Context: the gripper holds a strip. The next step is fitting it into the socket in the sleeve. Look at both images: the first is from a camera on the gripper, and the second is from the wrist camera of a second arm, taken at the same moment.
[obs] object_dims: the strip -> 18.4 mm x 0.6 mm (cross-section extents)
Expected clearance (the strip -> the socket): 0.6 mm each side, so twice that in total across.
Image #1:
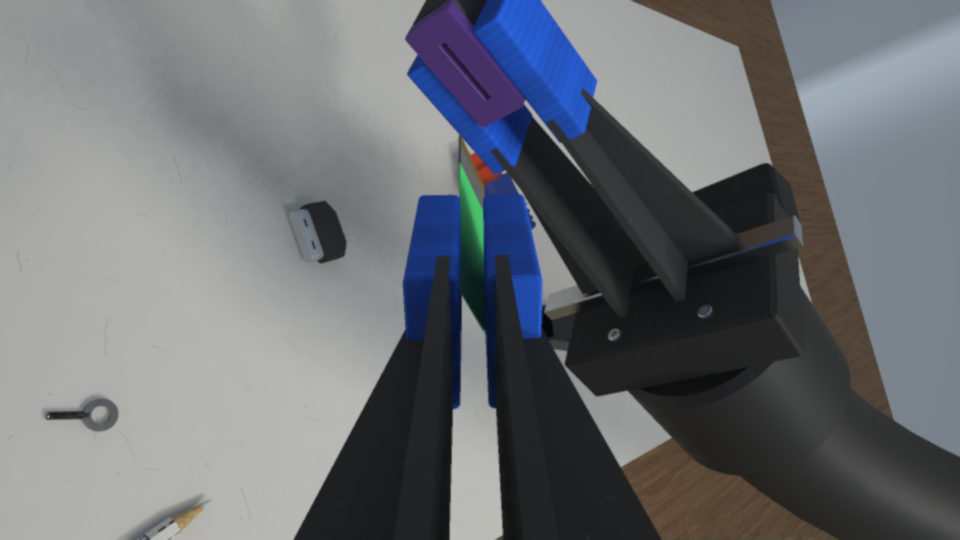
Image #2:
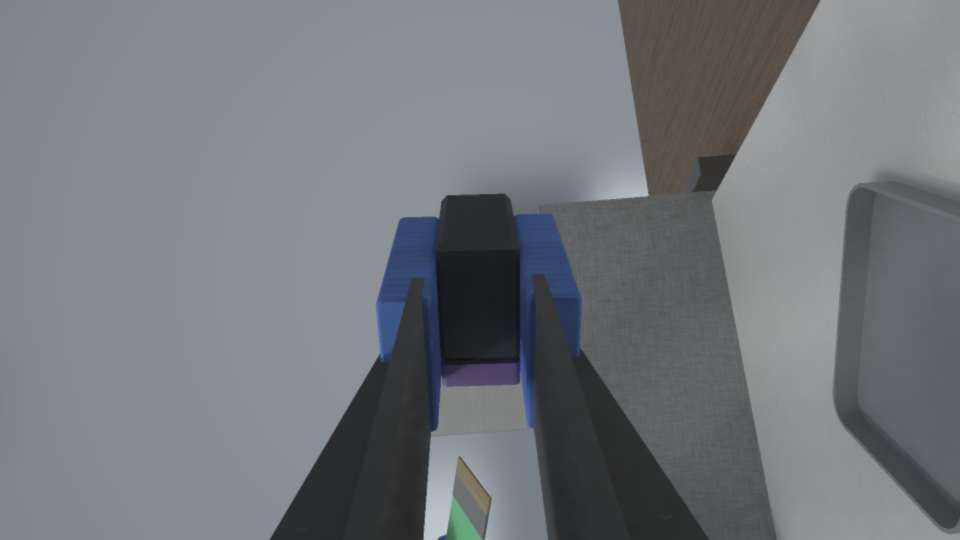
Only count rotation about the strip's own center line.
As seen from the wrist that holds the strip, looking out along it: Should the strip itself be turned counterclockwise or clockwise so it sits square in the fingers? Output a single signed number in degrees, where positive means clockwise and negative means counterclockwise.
18
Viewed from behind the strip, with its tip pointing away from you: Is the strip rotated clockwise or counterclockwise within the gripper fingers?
counterclockwise
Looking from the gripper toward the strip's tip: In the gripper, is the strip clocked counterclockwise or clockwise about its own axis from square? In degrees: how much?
18° counterclockwise
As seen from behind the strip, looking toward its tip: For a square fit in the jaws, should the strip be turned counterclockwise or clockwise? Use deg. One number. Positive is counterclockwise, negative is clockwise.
-18
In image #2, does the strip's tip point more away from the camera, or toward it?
toward
